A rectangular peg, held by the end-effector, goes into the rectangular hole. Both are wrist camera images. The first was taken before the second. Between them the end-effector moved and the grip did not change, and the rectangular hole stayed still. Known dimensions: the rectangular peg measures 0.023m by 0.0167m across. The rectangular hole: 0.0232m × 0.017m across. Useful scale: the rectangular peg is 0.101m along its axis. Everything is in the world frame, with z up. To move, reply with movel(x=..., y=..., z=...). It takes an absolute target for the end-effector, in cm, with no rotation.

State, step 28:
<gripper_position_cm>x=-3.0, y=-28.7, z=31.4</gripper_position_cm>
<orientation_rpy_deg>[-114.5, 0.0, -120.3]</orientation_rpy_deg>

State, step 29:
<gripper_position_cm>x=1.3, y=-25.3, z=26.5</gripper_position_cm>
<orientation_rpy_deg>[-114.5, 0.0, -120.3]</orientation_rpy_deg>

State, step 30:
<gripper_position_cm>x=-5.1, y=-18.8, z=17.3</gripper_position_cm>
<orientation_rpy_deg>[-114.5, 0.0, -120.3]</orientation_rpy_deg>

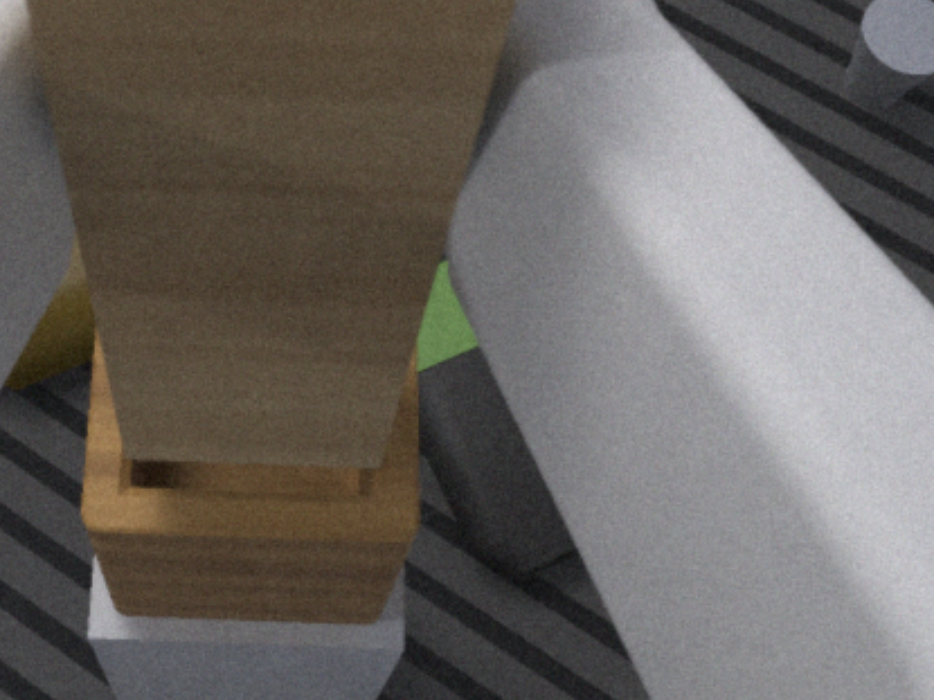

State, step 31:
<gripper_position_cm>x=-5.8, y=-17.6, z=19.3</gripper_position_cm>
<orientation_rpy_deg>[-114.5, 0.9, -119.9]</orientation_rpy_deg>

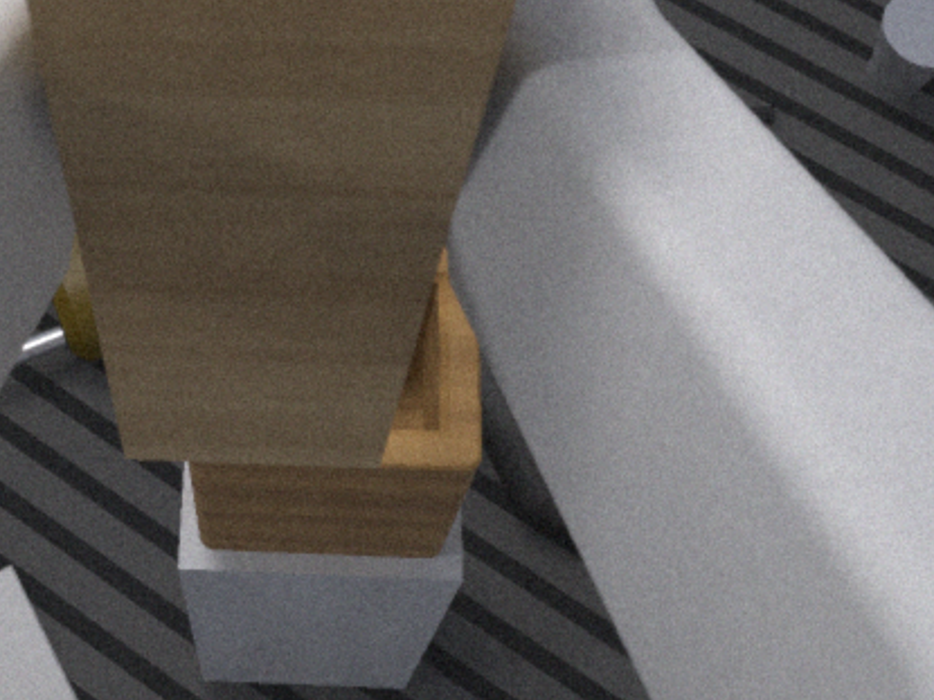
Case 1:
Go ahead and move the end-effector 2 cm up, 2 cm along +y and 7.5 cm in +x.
movel(x=1.7, y=-15.6, z=21.3)
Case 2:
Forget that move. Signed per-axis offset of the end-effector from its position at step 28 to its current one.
x=-2.8, y=11.1, z=-12.1
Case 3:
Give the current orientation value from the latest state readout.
[-114.5, 0.9, -119.9]
